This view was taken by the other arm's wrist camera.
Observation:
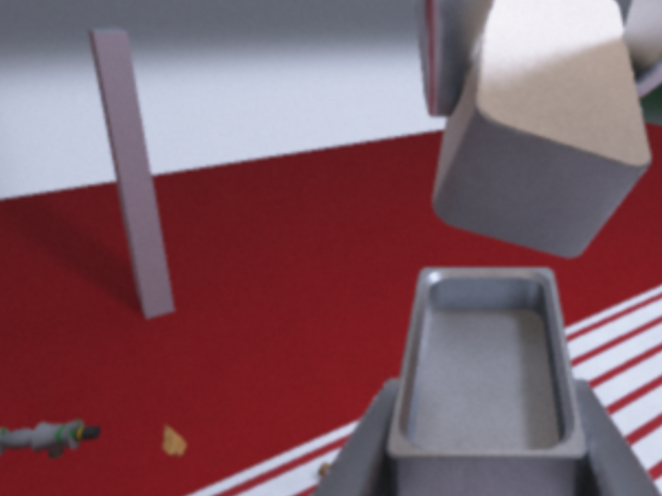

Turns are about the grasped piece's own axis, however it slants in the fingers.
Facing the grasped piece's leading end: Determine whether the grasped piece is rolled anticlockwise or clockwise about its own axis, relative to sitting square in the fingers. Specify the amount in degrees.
18° anticlockwise
